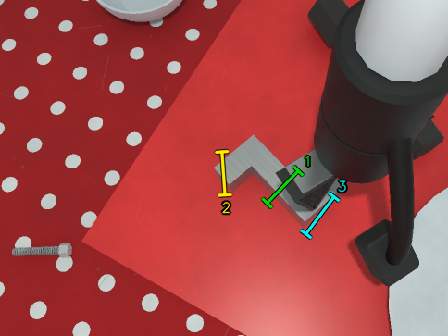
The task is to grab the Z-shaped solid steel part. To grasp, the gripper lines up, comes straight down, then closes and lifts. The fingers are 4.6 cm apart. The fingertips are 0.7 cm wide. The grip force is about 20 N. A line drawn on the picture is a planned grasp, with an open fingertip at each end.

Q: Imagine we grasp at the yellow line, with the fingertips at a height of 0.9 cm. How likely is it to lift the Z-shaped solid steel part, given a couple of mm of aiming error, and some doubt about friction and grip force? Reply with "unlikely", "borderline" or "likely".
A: unlikely
